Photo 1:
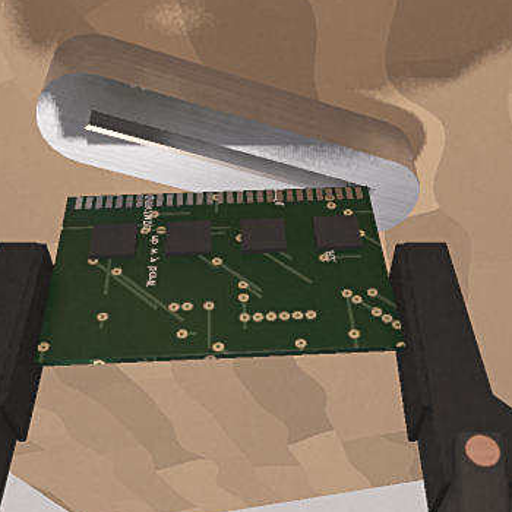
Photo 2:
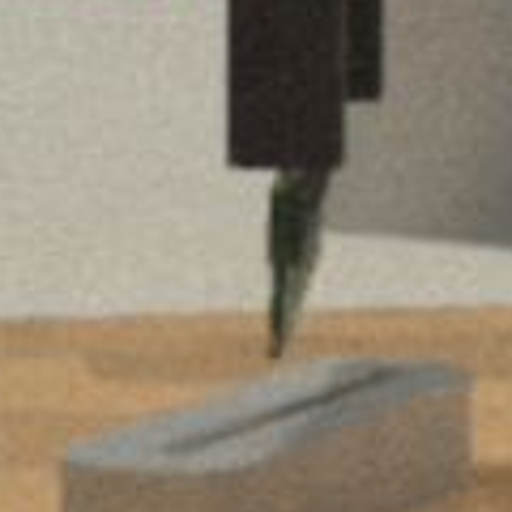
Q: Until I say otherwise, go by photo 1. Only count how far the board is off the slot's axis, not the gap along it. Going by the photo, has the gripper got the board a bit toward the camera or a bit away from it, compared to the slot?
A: A bit toward the camera, 0.8 mm.
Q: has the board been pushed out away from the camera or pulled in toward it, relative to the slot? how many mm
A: pulled in toward the camera, 0.8 mm
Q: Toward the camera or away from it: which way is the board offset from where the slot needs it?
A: Toward
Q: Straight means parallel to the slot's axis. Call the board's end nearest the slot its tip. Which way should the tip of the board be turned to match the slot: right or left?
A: Right
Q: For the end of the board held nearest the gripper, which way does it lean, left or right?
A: right
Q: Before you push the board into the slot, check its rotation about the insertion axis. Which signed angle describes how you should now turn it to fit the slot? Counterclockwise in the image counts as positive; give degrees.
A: -20°
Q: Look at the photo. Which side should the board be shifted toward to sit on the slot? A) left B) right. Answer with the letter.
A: B
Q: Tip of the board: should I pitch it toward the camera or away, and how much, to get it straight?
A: Toward, 2°
